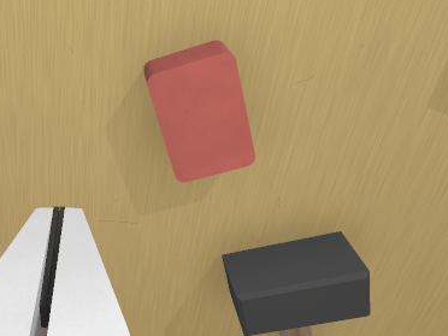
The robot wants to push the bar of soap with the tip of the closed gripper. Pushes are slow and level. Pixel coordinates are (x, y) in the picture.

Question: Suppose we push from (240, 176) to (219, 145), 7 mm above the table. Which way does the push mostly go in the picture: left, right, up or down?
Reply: up

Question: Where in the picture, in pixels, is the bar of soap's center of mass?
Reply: (199, 113)

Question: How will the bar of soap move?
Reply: It slides along with almost no turn.
